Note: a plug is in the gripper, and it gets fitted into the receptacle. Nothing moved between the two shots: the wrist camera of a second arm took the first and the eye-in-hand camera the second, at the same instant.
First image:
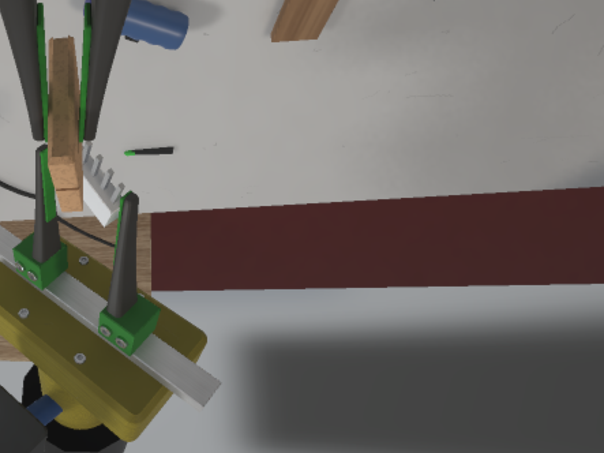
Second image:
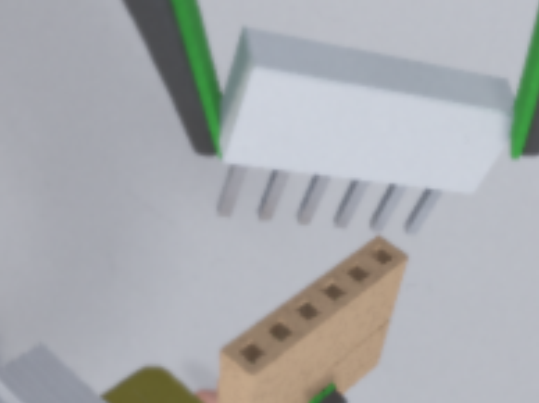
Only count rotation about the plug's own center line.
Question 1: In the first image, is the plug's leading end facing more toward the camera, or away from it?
Toward

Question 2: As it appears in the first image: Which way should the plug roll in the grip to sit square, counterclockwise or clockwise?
Counterclockwise

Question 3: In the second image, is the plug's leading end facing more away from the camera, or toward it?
Away
